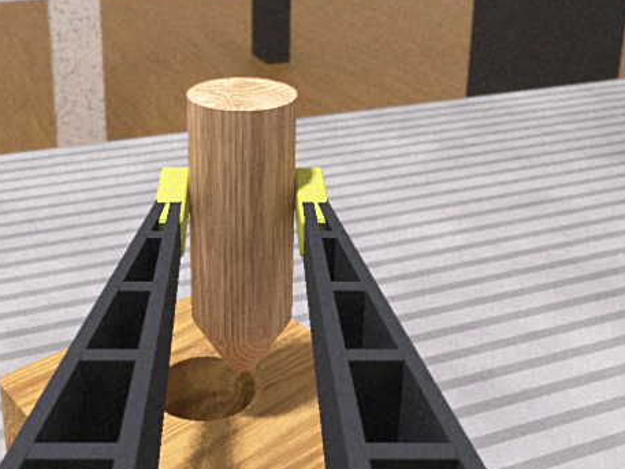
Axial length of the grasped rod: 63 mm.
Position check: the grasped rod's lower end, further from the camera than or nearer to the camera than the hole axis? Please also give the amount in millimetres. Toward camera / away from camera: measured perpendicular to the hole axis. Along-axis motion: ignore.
nearer, 4.8 mm
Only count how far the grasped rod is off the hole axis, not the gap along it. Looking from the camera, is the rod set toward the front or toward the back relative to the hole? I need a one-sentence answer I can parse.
It is set toward the front.
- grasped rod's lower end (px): (241, 363)
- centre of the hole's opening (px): (204, 380)
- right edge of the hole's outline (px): (255, 379)
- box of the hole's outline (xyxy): [152, 349, 255, 414]
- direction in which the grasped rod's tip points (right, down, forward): [0.00, 0.96, 0.29]
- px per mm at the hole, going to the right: 4.3
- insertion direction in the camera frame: [0.00, 0.96, 0.29]
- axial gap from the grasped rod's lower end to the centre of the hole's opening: 7.7 mm
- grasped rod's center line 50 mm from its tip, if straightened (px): (241, 154)
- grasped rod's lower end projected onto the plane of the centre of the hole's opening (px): (241, 392)
